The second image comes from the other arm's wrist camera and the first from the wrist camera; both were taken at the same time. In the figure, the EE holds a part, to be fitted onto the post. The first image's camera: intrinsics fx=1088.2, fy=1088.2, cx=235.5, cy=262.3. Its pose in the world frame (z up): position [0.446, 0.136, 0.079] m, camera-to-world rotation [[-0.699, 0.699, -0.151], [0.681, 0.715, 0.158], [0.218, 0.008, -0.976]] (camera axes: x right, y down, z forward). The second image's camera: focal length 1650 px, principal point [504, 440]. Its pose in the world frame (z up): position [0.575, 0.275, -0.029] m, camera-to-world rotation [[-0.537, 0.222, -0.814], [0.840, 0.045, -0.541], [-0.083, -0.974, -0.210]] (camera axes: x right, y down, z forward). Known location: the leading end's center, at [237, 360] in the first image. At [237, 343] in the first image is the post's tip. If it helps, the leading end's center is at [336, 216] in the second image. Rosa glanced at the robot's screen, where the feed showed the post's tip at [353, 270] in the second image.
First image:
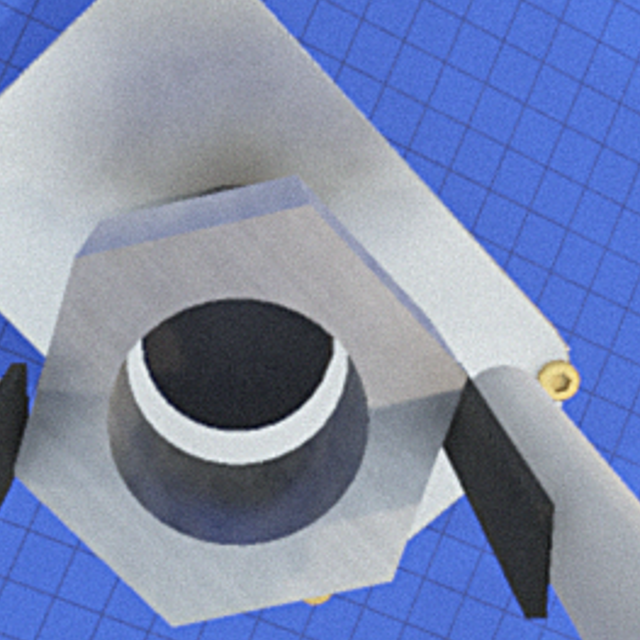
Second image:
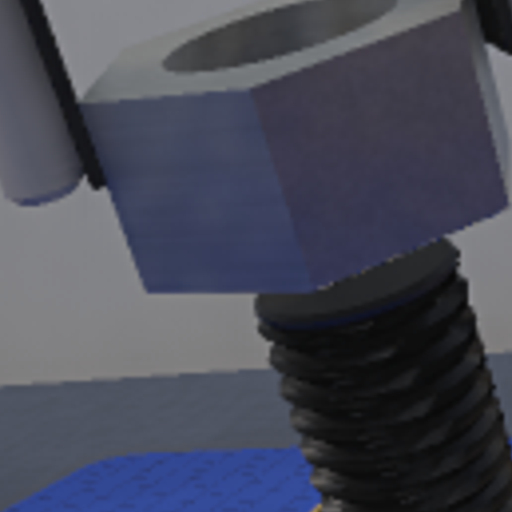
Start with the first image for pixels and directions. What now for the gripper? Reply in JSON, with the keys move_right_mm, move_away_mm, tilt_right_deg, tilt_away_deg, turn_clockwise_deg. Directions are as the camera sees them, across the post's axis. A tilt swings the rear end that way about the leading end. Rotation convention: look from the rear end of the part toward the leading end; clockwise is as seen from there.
{"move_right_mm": 0.0, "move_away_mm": -0.1, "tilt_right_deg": 0, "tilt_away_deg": 0, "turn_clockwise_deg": 0}
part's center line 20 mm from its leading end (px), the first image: [238, 423]
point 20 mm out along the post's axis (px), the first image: [237, 399]
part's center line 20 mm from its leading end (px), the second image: [281, 34]
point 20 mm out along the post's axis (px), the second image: [299, 94]
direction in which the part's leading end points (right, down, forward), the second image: [0.24, 0.87, 0.44]
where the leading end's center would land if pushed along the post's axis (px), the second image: [353, 270]
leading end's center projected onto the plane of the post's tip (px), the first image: [237, 344]
